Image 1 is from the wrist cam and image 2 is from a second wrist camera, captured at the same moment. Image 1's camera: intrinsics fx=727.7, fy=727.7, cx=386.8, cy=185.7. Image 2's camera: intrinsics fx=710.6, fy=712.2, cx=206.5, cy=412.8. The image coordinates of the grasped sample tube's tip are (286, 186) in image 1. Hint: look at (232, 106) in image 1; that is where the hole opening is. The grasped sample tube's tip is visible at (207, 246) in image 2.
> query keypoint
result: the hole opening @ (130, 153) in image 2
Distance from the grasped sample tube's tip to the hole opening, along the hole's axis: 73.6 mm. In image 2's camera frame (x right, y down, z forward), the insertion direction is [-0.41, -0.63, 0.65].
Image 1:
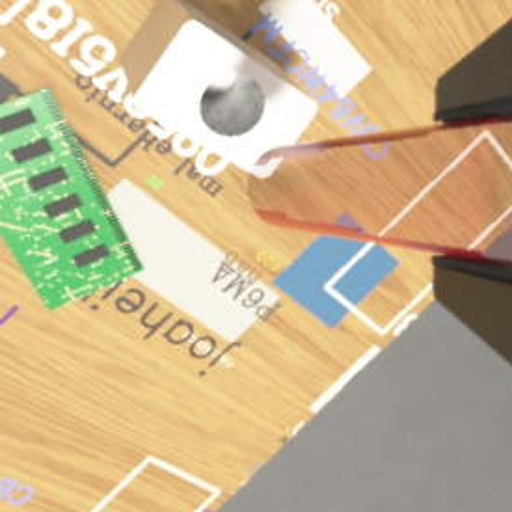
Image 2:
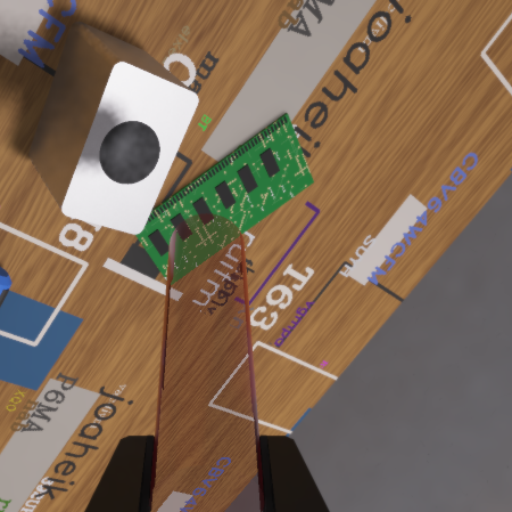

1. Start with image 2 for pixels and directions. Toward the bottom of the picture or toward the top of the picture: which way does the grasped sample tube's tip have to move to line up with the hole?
Up
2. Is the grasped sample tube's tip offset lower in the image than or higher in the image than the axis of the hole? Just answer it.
Lower
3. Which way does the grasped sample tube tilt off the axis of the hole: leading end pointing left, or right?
Right
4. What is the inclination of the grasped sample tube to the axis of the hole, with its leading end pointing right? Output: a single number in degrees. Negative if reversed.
24
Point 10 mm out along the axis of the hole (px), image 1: (238, 115)
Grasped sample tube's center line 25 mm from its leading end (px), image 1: (319, 187)
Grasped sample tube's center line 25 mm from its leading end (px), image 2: (207, 289)
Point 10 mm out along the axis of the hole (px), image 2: (139, 163)
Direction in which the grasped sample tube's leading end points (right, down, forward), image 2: [0.00, -0.68, 0.73]
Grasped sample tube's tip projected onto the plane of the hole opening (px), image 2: (129, 156)
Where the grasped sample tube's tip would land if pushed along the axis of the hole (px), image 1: (229, 104)
